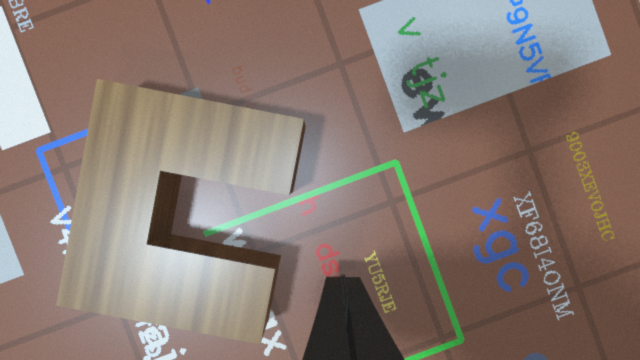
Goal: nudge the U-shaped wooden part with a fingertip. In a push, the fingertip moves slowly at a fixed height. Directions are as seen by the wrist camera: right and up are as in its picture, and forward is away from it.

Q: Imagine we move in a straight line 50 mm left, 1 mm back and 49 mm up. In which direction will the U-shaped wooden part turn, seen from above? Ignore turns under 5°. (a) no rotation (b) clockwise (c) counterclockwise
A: c

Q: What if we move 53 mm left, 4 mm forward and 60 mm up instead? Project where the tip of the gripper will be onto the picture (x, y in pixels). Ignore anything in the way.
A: (201, 127)

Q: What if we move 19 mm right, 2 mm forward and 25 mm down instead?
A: (393, 353)
